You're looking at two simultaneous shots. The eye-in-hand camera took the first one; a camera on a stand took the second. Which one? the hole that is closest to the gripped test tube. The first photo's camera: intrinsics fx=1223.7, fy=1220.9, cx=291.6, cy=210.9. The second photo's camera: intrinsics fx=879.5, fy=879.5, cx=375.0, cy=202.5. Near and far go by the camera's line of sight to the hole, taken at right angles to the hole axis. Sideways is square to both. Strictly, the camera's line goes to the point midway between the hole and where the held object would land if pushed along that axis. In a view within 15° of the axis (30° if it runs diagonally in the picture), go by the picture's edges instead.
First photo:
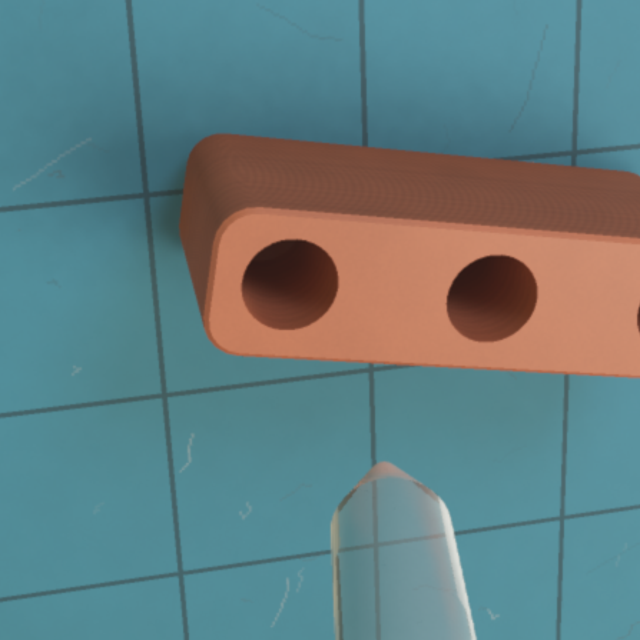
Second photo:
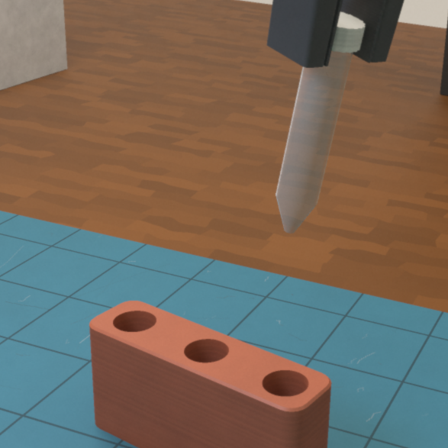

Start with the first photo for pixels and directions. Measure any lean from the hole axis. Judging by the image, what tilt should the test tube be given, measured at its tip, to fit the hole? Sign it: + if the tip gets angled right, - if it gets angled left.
-9°
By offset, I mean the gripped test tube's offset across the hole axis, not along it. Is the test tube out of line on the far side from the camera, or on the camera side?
On the far side from the camera, 2.1 mm.
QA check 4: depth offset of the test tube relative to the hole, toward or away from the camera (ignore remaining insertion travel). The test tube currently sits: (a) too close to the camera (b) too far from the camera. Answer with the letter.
b
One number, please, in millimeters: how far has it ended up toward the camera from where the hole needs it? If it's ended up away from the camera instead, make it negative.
-2.1 mm
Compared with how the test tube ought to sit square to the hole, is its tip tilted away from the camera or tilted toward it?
Away from the camera
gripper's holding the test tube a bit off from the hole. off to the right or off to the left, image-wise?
to the right
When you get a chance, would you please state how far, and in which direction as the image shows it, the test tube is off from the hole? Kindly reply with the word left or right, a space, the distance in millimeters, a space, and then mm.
right 1.0 mm
